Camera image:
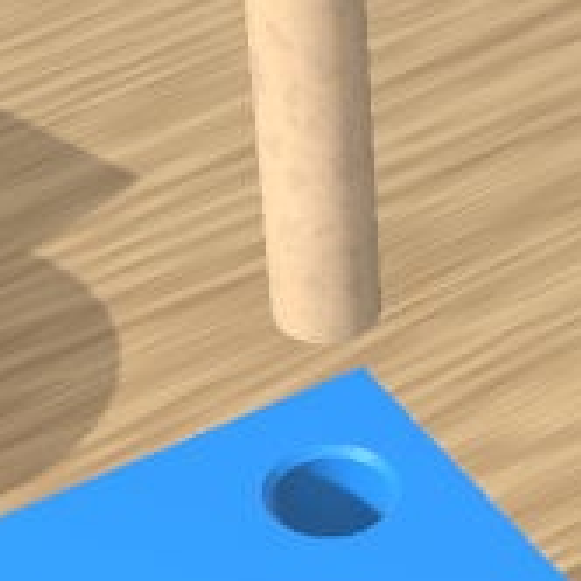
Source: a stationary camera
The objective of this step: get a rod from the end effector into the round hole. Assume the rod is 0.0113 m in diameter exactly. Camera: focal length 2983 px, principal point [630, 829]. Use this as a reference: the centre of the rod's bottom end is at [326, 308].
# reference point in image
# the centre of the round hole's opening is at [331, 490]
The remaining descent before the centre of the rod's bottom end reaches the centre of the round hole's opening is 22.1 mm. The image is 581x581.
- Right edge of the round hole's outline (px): [391, 486]
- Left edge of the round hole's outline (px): [271, 493]
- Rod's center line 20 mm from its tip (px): [315, 146]
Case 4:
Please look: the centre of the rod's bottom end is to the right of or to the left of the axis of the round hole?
Right
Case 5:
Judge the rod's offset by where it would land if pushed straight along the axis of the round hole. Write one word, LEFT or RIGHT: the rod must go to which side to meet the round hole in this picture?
LEFT
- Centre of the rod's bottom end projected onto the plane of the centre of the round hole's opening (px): [337, 468]
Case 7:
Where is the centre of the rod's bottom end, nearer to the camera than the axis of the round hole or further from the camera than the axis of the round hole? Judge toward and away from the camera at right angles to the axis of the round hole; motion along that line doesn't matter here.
Further
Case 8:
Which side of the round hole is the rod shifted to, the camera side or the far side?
The far side, 3 mm.
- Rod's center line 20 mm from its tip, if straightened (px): [315, 146]
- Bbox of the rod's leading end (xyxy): [272, 273, 381, 343]
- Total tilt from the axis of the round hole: 0 degrees
